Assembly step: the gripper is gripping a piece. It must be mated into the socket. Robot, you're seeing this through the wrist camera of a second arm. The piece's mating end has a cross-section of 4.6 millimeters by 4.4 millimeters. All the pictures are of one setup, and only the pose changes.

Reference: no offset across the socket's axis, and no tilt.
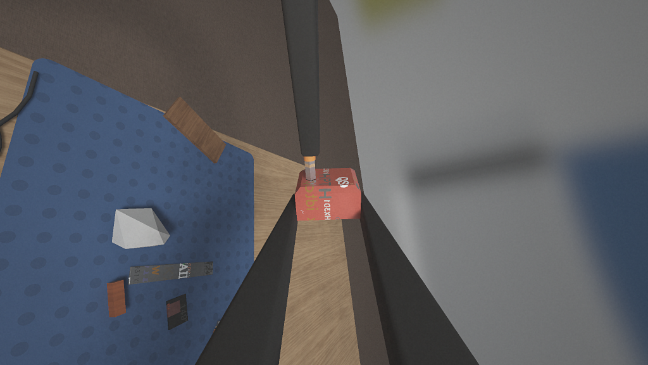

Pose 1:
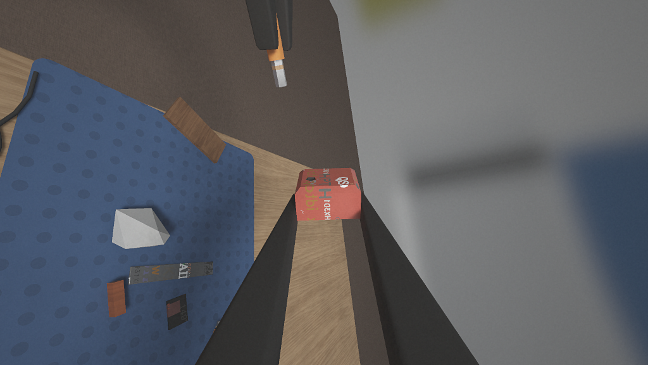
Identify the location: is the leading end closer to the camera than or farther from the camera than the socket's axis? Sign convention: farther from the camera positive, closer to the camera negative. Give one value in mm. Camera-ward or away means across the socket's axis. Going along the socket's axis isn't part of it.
2
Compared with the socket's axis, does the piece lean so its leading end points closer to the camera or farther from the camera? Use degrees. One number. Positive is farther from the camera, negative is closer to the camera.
4.2
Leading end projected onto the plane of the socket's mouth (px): (291, 179)
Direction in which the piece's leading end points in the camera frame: [0.12, 0.86, 0.49]

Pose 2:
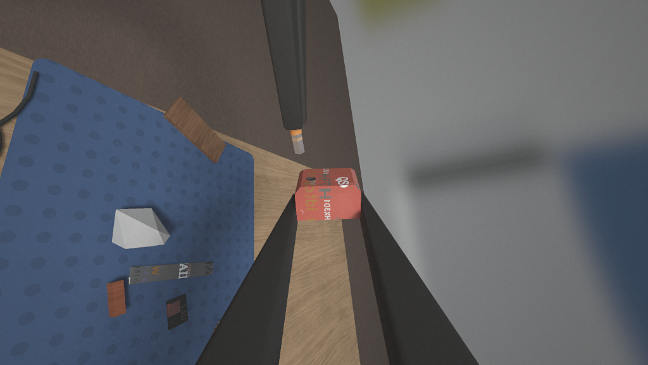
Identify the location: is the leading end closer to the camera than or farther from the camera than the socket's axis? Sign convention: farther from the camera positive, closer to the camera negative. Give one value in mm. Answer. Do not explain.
6
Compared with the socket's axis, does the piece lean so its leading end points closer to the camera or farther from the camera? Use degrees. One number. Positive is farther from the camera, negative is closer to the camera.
4.3
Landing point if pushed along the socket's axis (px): (301, 174)
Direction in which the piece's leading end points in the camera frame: [0.13, 0.86, 0.49]

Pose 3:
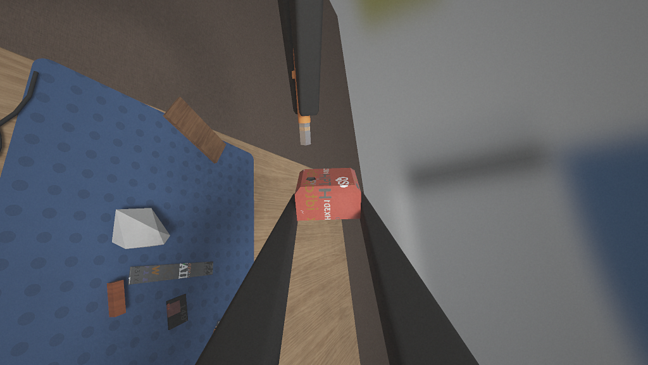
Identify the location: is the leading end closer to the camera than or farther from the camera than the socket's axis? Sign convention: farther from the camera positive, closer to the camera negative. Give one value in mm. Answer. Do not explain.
1
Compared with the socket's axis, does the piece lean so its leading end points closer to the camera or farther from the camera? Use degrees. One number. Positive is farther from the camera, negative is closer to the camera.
-3.9
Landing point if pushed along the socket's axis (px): (308, 177)
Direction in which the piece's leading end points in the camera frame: [0.04, 0.93, 0.36]

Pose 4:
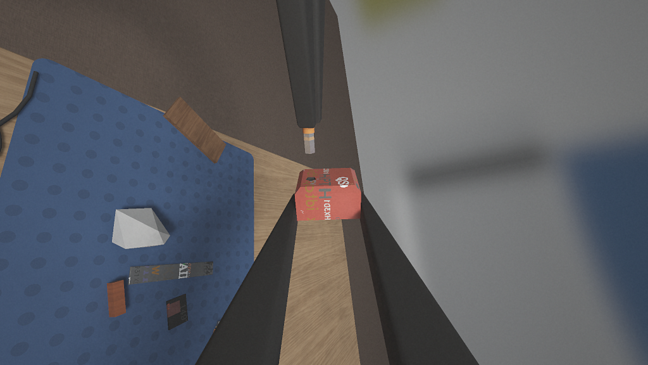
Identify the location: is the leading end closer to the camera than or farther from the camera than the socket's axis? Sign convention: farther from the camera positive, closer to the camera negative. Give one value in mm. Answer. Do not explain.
6
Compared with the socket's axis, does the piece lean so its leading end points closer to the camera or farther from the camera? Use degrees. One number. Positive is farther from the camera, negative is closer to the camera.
-1.9
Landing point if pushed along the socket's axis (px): (311, 174)
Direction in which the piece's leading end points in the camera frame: [0.05, 0.92, 0.39]

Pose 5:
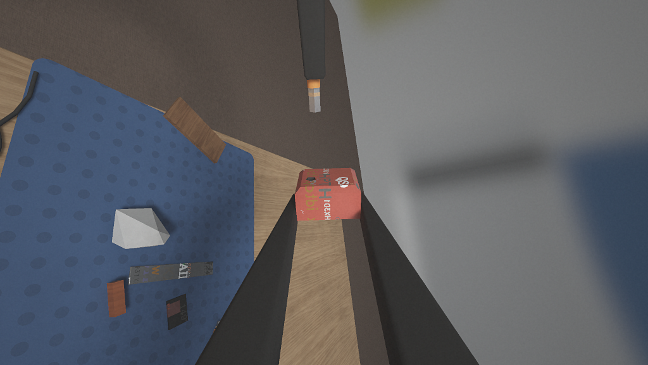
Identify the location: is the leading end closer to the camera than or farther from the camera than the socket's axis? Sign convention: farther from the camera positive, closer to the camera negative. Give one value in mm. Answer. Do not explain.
1
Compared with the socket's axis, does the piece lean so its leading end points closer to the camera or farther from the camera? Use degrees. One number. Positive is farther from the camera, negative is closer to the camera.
2.9
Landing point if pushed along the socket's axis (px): (318, 177)
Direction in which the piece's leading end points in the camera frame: [0.04, 0.88, 0.47]

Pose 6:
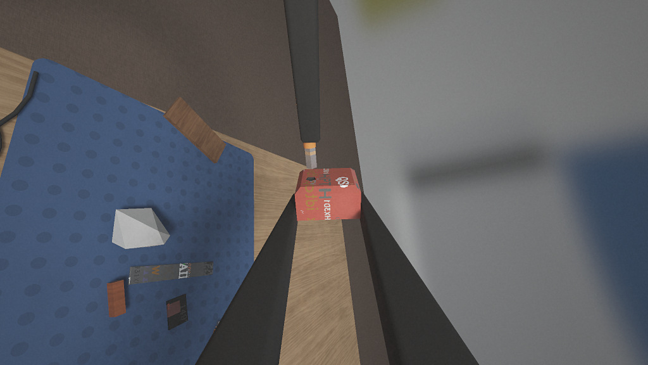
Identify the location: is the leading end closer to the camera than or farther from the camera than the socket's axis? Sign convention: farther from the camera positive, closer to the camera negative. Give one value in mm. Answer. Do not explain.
-3
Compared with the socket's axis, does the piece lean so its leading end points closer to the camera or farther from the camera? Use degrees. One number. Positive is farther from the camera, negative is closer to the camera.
-0.1
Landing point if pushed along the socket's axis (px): (312, 181)
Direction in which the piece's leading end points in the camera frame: [0.07, 0.90, 0.42]

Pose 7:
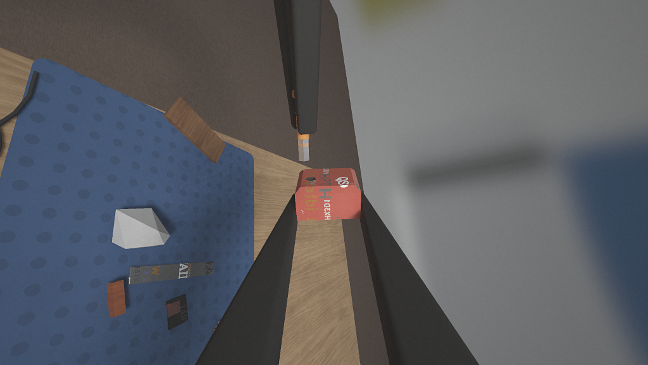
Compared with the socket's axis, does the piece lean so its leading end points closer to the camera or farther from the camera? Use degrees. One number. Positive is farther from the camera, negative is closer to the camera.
-10.5
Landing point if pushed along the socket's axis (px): (305, 179)
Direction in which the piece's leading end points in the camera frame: [0.02, 0.97, 0.25]
